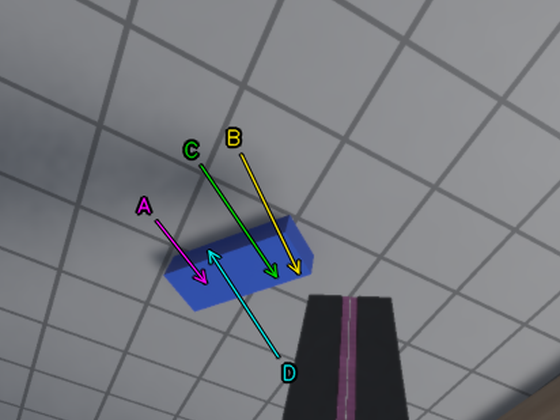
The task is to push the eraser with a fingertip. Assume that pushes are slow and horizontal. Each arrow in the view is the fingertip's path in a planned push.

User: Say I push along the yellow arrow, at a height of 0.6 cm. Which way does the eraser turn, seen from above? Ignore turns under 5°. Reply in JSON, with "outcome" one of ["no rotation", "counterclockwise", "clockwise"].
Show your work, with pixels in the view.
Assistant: The push goes from (241, 154) to (298, 272).
In the view, it goes mostly down.
The center of mass is at (240, 265).
The push's line passes right of the center of mass.
Pushing down, right of the center of mass, turns it clockwise.
Answer: {"outcome": "clockwise"}
